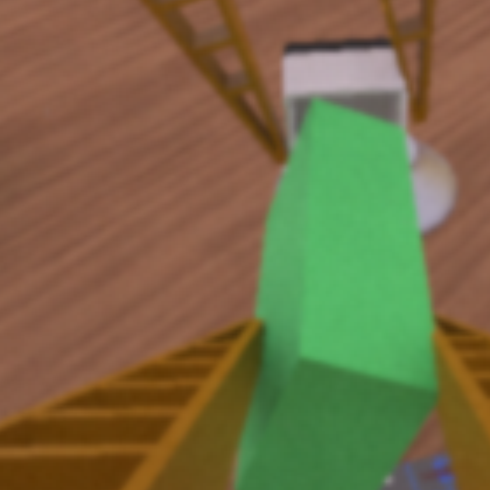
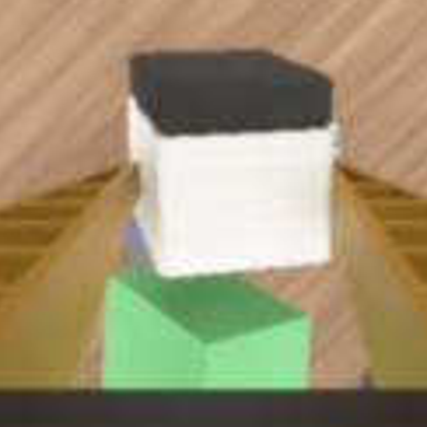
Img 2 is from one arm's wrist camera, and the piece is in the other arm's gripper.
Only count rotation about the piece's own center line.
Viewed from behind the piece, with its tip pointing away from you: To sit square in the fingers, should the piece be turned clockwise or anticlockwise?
Anticlockwise
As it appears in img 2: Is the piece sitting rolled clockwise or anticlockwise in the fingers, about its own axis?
Anticlockwise
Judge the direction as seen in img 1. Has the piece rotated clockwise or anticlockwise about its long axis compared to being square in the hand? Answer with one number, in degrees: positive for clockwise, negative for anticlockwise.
22
